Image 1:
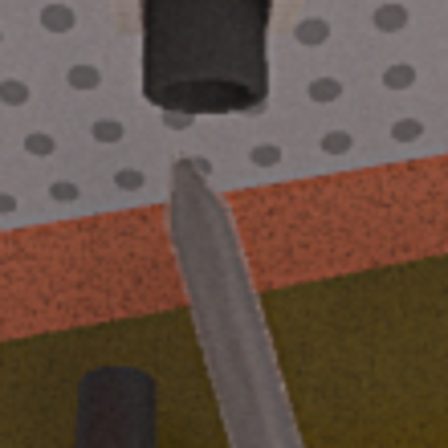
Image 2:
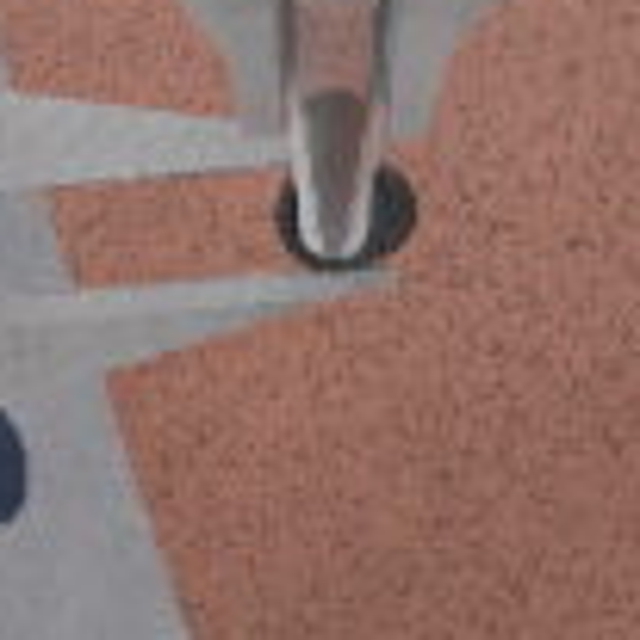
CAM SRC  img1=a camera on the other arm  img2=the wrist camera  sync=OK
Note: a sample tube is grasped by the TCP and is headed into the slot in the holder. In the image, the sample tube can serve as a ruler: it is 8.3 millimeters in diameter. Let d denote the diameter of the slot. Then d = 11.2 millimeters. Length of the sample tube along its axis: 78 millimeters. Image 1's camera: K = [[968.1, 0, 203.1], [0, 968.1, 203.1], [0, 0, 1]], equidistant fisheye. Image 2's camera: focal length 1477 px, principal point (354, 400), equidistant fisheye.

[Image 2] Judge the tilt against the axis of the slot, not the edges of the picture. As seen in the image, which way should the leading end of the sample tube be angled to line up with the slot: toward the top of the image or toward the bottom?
top
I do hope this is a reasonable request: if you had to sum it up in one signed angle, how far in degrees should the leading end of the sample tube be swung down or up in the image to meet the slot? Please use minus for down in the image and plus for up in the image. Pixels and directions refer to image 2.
+18°
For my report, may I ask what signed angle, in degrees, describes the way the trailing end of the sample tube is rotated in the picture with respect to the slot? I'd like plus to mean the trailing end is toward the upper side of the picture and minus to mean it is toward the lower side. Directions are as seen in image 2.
+18°
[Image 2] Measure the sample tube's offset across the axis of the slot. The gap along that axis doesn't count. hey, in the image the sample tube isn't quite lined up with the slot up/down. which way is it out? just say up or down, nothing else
down
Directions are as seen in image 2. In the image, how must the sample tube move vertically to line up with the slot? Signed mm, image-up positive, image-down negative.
+3 mm
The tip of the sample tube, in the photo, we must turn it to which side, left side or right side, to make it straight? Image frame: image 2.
right
